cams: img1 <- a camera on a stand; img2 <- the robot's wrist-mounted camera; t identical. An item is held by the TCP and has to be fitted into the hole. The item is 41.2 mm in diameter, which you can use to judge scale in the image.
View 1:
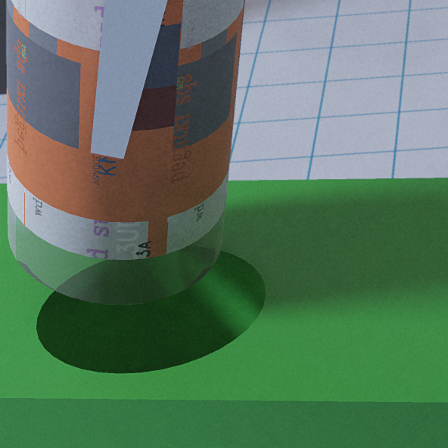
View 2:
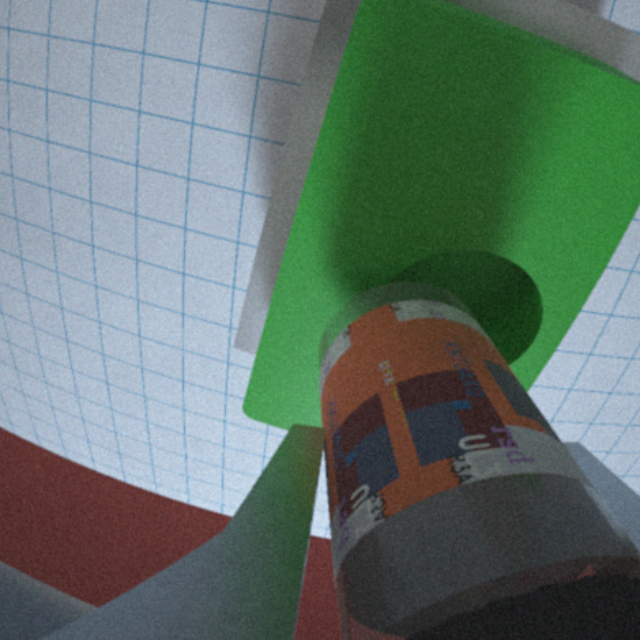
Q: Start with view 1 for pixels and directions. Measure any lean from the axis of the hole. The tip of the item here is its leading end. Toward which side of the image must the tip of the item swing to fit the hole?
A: Right
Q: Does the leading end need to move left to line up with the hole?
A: No
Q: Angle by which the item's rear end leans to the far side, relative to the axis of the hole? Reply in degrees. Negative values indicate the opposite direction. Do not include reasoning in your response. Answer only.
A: -12
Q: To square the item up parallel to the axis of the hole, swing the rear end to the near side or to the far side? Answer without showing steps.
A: Far side
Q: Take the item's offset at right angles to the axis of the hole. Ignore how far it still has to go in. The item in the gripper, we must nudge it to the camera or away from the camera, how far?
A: To the camera, 15.6 mm.
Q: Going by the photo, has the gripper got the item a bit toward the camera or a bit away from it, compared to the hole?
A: A bit away from the camera, 15.6 mm.
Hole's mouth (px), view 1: x=151, y=306
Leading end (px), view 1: x=115, y=240
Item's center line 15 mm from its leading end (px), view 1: x=118, y=180
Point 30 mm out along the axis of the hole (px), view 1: x=123, y=169
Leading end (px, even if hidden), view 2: x=399, y=352
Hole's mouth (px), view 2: x=459, y=321
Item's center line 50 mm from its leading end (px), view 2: x=447, y=486
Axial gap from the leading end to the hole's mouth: 6.9 mm
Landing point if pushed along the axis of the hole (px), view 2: x=400, y=335
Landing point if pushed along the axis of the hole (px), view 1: x=121, y=270
